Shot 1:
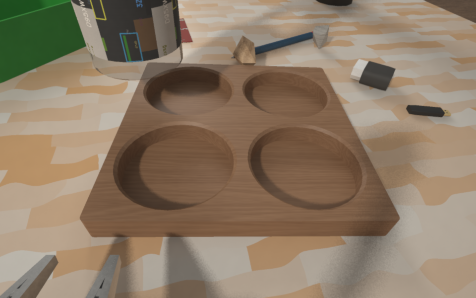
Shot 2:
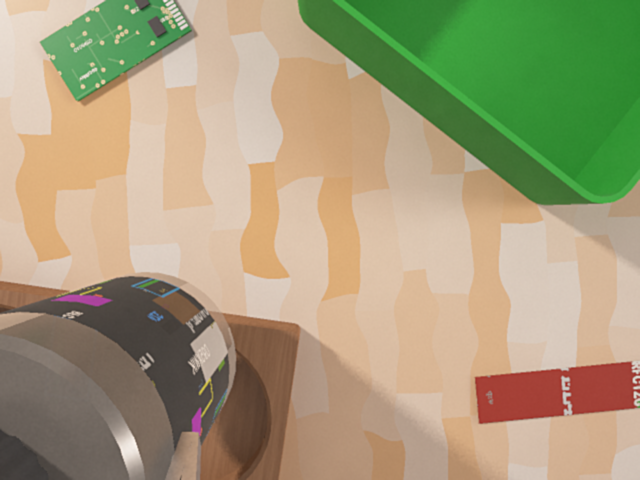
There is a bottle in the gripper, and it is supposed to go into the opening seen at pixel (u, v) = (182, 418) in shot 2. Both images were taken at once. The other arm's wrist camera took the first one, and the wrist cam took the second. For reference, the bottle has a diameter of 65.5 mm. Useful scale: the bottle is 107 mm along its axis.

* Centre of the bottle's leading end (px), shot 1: x=139, y=59
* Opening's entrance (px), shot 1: x=189, y=88
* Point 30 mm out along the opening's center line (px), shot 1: x=186, y=55
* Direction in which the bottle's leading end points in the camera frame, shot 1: [-0.05, 0.72, 0.70]
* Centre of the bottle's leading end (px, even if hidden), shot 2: x=149, y=357
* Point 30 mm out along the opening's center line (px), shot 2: x=159, y=451
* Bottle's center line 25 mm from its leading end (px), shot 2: x=122, y=380
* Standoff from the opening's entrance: 29 mm
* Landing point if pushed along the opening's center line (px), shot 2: x=173, y=338
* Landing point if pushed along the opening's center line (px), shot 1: x=146, y=92
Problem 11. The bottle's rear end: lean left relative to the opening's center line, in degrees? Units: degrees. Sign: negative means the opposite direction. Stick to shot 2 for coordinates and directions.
0
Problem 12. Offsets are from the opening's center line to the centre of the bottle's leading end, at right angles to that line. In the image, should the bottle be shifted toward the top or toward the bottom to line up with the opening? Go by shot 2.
Toward the bottom
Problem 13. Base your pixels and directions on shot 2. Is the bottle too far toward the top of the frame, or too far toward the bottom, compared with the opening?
Too far toward the top
